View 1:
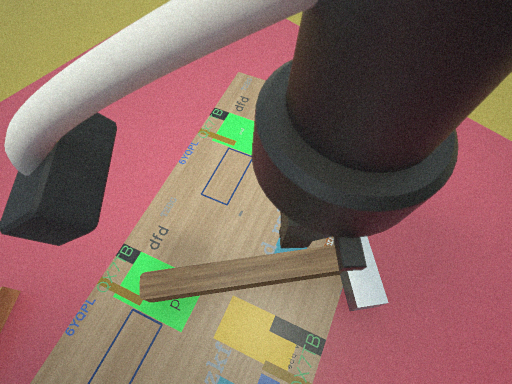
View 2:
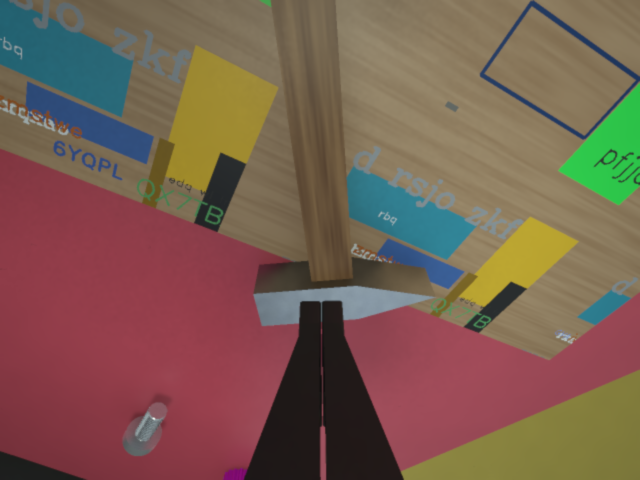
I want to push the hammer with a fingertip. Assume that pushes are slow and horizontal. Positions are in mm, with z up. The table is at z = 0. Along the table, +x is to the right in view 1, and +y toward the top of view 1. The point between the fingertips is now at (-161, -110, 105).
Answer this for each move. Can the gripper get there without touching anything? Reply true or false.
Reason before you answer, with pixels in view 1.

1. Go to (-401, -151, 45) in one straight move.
Path of the gripper's tip: (293, 238) to (2, 310)
Height above the table: 105 mm to 45 mm
Nothing is in the way.
Answer: true
